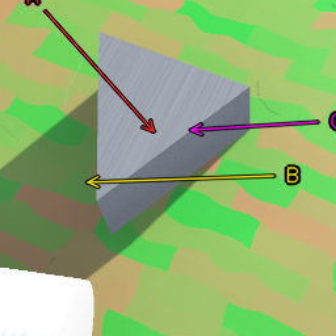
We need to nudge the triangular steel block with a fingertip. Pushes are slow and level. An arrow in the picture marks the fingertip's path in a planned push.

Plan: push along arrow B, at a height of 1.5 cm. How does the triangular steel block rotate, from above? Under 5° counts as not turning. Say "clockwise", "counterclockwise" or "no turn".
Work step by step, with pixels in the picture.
The push goes from [273, 175] to [87, 182].
In the picture, it goes mostly left.
The center of mass is at [154, 125].
The push's line passes below the center of mass.
Pushing left, below the center of mass, turns it clockwise.
Answer: clockwise
